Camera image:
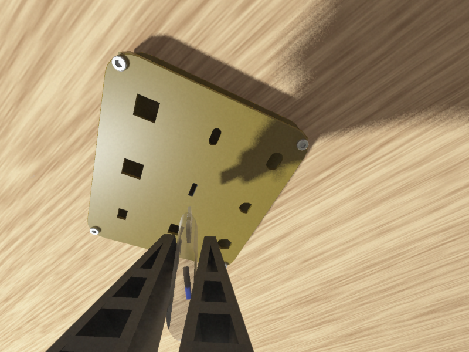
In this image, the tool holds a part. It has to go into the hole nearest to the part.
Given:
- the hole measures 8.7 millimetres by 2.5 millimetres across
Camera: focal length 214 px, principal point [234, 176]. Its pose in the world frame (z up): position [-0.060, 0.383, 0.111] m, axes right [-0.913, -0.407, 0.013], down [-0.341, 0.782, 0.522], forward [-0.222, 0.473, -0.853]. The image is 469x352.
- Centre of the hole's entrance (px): [192, 189]
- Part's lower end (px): [190, 212]
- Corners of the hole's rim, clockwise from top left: [193, 183], [197, 184], [192, 196], [188, 194]
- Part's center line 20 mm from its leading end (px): [187, 243]
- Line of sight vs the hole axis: 36 deg
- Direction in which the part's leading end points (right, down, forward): [-0.13, -0.46, 0.88]
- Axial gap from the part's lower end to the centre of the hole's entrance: 18.2 mm
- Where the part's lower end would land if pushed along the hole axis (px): [195, 190]
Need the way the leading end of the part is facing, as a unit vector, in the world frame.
[0.08, 0.11, -0.99]
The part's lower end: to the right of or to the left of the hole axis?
Right
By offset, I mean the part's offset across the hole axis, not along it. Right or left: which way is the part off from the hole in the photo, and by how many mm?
Right, 1.6 mm
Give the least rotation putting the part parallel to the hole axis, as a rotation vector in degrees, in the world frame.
[-6, 5, 0]
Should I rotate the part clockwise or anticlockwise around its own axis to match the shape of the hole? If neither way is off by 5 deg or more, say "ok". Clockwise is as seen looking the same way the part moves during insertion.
Clockwise
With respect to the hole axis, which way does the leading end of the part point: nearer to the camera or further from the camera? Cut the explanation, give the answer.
Further
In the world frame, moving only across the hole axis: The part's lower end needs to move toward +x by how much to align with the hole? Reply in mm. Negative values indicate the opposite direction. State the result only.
1.6
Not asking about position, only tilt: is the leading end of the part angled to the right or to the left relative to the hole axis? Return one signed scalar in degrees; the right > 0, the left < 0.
-5
